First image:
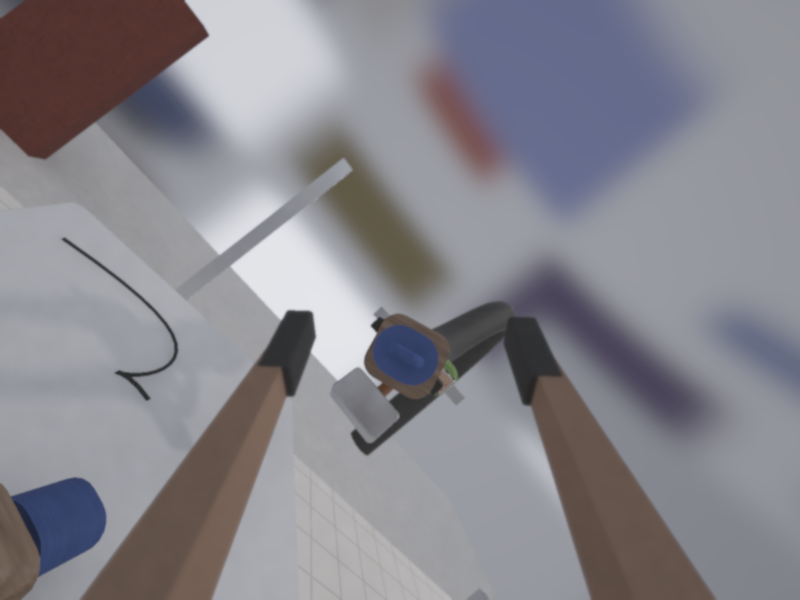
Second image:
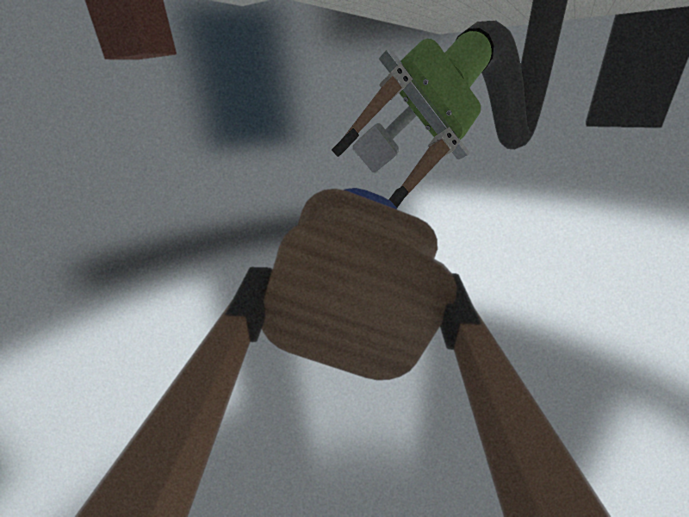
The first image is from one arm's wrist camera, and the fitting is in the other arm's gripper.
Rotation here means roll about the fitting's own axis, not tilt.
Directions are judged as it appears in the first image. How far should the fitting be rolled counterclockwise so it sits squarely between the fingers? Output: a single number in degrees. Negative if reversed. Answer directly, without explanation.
-19
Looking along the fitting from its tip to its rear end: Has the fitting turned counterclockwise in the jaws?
Yes
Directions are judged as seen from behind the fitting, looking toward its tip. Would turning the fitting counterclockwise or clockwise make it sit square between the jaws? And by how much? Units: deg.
19 degrees counterclockwise
